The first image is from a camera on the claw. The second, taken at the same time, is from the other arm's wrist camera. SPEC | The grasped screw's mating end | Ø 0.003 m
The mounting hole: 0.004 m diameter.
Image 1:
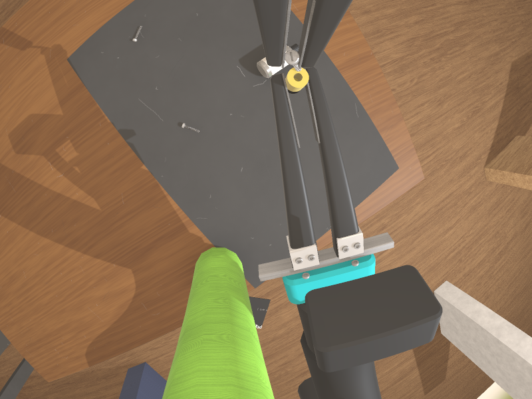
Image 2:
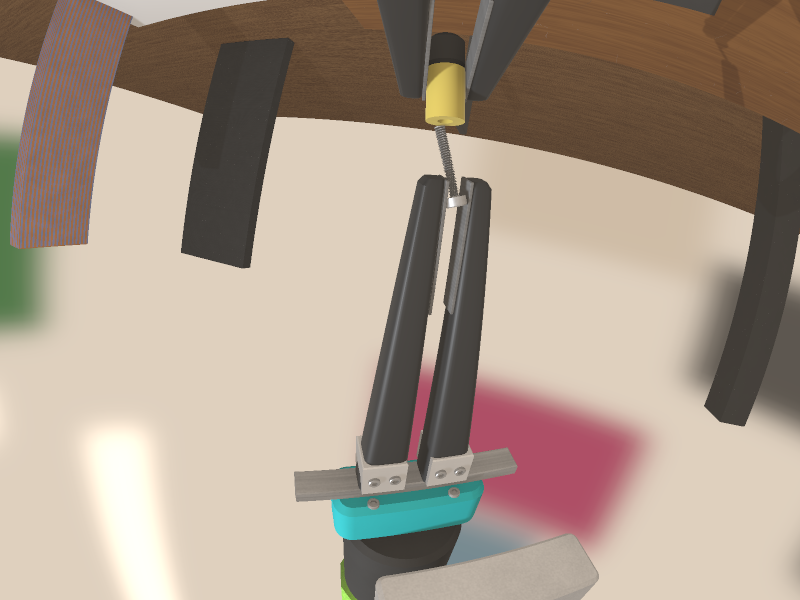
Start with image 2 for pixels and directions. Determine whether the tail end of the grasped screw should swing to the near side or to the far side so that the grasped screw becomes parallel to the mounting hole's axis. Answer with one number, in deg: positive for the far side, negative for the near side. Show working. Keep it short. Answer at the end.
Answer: If it were straight, the grasped screw would be seen about 76° from end-on
It's seen about 81° from end-on
Its tail end leans 81 - 76 = 5° to the far side, so its tip points to the near side
Final answer: -5
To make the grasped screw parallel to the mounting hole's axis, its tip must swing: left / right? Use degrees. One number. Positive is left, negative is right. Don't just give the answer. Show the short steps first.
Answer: Tip at (439, 126)
20 mm back along its center line: (455, 200)
If it were straight, that would be at (437, 201)
The difference has a component of 17.8 px right
At about 3.84 px/mm, that's 17.8 / 3.84 = 4.6 mm
Its tail end leans asin(4.6 / 20) = 13° that way, so its tip points left
Final answer: -13
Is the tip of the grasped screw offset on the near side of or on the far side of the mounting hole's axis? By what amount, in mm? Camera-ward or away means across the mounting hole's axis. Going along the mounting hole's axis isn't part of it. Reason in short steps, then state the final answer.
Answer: Image 2: tip at (439, 126), mounting hole at (445, 121)
Image 1: tip at (298, 68), mounting hole at (298, 77)
Let g be the gap along the axis, d the offset away from image 2's camera, and s the offset to the right in image 2
s ≈ -1.5 mm
In image 2 it looks 1.4 mm out along the axis: 0.97 g + 0.26 d = 1.4
In image 1 it looks -2.1 mm across the axis (right is positive): -0.79 d - 0.61 s = -2.1
Solving: g = 0.4 mm, d = 3.8 mm
Final answer: Far side, 3.8 mm
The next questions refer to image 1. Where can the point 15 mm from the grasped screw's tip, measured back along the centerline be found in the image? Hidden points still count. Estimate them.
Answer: (294, 60)
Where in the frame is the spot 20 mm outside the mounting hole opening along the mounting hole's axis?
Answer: (304, 68)
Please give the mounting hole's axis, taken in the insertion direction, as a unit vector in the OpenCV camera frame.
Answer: [-0.01, -0.26, 0.97]
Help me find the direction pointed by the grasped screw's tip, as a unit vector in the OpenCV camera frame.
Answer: [0.23, -0.25, 0.94]
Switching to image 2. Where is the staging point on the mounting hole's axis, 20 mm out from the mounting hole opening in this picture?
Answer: (443, 198)
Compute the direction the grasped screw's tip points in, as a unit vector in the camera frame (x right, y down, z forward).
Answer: [-0.21, -0.95, -0.23]
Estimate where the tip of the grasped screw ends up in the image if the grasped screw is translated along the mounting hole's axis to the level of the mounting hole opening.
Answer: (439, 124)
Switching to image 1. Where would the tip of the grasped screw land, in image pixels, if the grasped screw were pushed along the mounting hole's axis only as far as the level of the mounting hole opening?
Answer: (298, 68)
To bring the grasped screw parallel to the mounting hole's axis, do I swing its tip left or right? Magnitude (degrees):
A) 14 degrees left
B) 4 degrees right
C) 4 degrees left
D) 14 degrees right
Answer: A
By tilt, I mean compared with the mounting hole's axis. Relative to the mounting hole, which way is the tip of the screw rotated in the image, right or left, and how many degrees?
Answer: Right, 14 degrees
